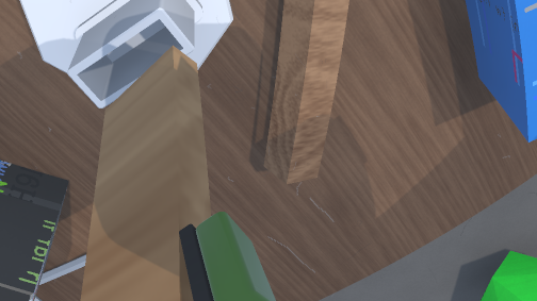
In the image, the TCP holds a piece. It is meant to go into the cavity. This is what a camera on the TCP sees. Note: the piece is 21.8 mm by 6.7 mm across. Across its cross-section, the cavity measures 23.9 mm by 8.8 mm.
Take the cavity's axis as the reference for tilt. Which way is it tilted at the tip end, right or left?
left
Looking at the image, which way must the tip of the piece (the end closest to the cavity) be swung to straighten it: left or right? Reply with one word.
right
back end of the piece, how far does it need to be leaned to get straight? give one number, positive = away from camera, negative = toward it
-4°
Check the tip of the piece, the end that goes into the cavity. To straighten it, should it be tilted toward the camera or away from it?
Away from it
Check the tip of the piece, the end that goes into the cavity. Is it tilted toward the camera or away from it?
Toward the camera
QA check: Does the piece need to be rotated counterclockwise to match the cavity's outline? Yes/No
No
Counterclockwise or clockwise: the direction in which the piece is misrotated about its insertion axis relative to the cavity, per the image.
counterclockwise
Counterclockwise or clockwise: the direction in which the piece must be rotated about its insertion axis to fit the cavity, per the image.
clockwise
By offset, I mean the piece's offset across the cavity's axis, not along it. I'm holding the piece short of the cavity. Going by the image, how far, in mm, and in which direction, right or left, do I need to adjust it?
5.4 mm, left
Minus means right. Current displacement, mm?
-5.4 mm
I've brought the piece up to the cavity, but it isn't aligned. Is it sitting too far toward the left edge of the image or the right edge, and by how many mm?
The right edge, 5.4 mm
